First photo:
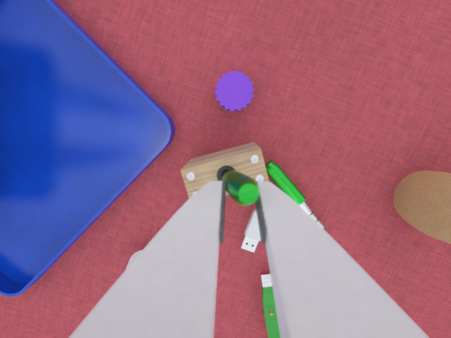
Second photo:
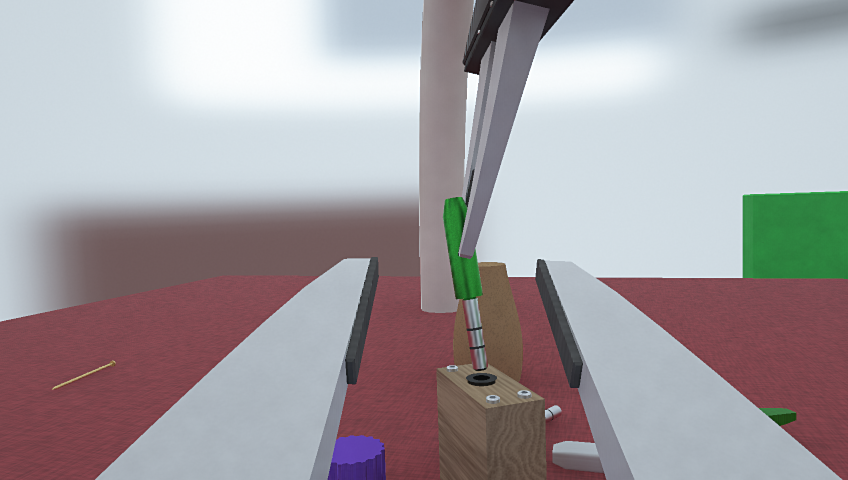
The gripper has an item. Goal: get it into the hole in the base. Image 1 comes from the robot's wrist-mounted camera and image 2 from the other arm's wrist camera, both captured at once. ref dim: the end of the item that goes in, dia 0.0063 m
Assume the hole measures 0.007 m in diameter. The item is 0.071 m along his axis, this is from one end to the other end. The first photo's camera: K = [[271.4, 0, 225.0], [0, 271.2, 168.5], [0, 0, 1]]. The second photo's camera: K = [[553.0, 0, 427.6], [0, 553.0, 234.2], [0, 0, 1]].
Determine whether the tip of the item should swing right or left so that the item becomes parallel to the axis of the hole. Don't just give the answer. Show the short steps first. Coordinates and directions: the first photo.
Tip at x=226, y=176
50 mm back along its center line: x=239, y=186
If it were straight, that would be at x=224, y=199
The difference has a component of 14.4 px right
At about 2.28 px/mm, that's 14.4 / 2.28 = 6.3 mm
Its tail end leans asin(6.3 / 50) = 7° that way, so its tip points left
Answer: Right
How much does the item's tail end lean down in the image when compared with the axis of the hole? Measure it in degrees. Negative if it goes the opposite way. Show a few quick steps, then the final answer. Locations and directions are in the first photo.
Tip at x=226, y=176
50 mm back along its center line: x=239, y=186
If it were straight, that would be at x=224, y=199
The difference has a component of 12.5 px up in the image
At about 2.21 px/mm, that's 12.5 / 2.21 = 5.7 mm
Its tail end leans asin(5.7 / 50) = 7° that way, so its tip points down in the image
Answer: -7
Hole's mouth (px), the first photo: x=226, y=175
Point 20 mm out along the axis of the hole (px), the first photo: x=226, y=182
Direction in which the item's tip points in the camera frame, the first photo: [-0.11, -0.06, 0.99]
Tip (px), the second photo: x=480, y=369
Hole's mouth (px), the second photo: x=481, y=377
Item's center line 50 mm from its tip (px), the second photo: x=461, y=249
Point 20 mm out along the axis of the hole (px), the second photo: x=480, y=329
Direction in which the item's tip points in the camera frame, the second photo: [0.15, 0.99, -0.07]
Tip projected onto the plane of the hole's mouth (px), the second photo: x=481, y=377
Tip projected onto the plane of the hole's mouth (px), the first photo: x=226, y=175
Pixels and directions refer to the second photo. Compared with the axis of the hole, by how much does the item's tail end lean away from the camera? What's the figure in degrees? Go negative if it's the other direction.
6
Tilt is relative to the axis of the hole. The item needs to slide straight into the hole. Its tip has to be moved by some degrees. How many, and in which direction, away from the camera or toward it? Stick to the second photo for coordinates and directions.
6 degrees, away from the camera.
